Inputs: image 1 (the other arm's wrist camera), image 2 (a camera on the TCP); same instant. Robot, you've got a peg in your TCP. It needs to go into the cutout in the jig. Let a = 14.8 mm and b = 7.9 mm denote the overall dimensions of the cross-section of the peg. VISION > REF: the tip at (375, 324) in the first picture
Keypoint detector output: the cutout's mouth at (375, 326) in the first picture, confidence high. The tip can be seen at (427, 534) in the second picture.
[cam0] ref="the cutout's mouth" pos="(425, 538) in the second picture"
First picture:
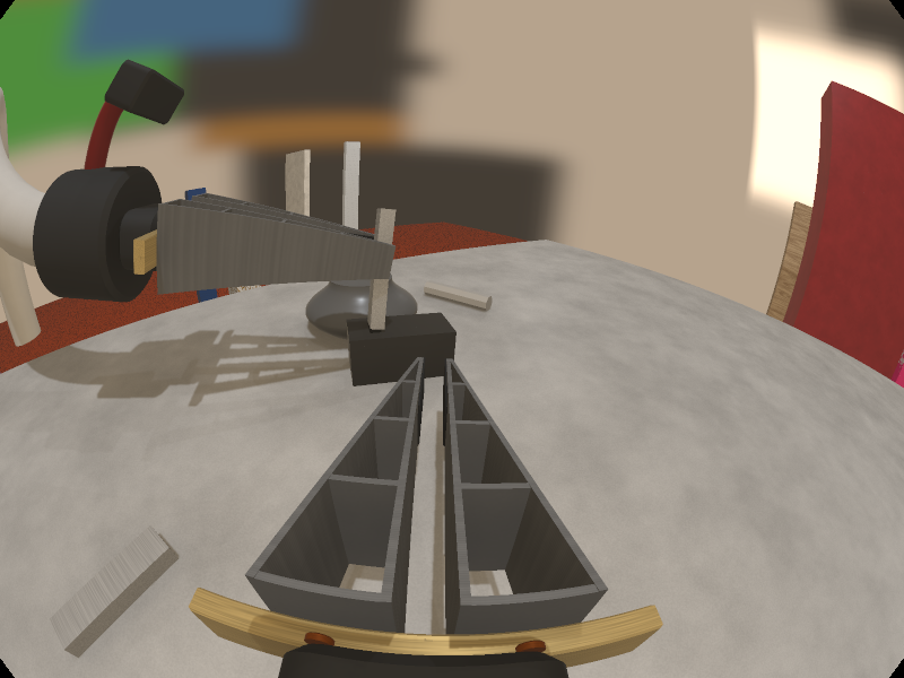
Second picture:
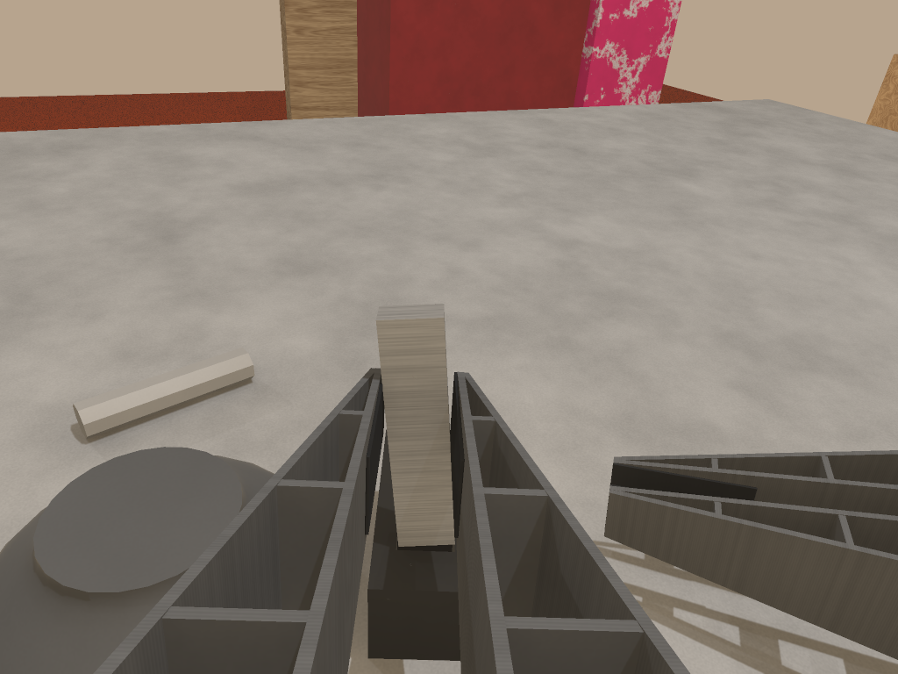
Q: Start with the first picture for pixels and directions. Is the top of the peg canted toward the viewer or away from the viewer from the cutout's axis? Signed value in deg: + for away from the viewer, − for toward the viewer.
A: 7
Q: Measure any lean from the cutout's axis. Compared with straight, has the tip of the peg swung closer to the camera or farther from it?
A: closer
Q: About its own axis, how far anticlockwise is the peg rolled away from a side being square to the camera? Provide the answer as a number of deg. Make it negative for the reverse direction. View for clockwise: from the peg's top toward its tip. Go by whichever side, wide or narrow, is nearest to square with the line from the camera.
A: 9
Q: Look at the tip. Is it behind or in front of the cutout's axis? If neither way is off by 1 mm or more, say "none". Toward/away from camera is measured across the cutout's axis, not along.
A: none
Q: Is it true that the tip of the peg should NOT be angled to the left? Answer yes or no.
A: yes
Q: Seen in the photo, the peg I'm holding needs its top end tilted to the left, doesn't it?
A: Yes
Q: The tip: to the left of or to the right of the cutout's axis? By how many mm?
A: 0 mm
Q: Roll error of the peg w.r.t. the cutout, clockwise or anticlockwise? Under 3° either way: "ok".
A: ok
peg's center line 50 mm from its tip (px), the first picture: (383, 236)
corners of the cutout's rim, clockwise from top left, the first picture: (366, 321), (381, 320), (385, 332), (370, 333)
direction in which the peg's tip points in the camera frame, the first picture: [-0.13, 0.94, 0.33]
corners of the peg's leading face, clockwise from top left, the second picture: (400, 525), (454, 523), (454, 544), (398, 546)
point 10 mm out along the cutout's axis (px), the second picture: (427, 511)
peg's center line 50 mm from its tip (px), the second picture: (415, 371)
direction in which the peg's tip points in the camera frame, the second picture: [0.04, 0.90, 0.43]
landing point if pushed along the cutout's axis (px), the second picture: (426, 538)
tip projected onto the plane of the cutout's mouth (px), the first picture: (375, 327)
